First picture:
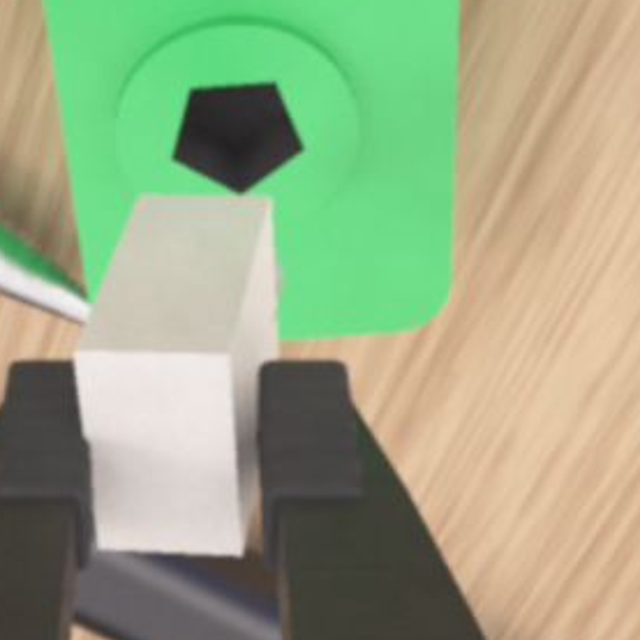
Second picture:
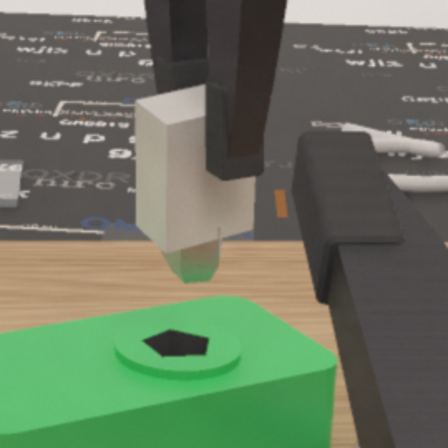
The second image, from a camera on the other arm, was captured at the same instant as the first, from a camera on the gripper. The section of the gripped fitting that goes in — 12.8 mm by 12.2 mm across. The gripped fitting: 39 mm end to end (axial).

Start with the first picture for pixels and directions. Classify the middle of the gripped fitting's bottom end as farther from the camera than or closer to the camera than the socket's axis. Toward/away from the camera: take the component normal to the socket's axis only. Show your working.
The first picture: tip at (226, 236), socket at (236, 135)
The second picture: tip at (193, 273), socket at (177, 343)
Let g be the gap along the axis, d the offset away from the first picture's camera, and s the offset to the right in the first picture
s ≈ -1.5 mm
In the first picture it looks 10.2 mm out along the axis: 0.51 g + 0.86 d + 0.01 s = 10.2
In the second picture it looks 14.7 mm out along the axis: 0.91 g + 0.2 d + 0.35 s = 14.7
Solving: g = 16.2 mm, d = 2.2 mm
=> Farther
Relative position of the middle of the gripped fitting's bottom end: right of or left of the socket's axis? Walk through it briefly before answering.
Tip at (226, 236), socket at (236, 135)
Gap along the axis ≈ 16.2 mm
Pushed straight in, it lands at (223, 153)
Its miss has a component of 13.4 px left
Scale that way ≈ 9.06 px/mm
Offset = 13.4 / 9.06 = 1.5 mm
=> Left
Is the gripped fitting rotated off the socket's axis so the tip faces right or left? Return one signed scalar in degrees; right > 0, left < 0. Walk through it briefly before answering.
Tip at (226, 236)
30 mm back along its center line: (178, 395)
If it were straight, that would be at (233, 427)
The difference has a component of 53.2 px left
At about 11.34 px/mm, that's 53.2 / 11.34 = 4.7 mm
Its tail end leans asin(4.7 / 30) = 9° that way, so its tip points right
=> 9
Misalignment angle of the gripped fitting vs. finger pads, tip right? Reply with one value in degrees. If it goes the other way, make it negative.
9
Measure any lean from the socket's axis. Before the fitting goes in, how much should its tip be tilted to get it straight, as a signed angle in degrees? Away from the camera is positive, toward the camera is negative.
-7°
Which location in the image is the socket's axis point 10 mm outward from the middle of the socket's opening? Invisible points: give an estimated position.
(238, 185)
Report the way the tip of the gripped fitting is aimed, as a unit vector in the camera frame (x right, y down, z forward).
[0.16, -0.54, 0.83]
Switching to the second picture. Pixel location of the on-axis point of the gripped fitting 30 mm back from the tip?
(195, 144)
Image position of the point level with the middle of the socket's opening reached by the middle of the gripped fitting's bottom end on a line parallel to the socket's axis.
(190, 344)
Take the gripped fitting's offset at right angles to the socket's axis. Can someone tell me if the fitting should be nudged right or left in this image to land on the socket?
It should be nudged left.
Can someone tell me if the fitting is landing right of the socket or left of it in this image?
It's landing right of it.
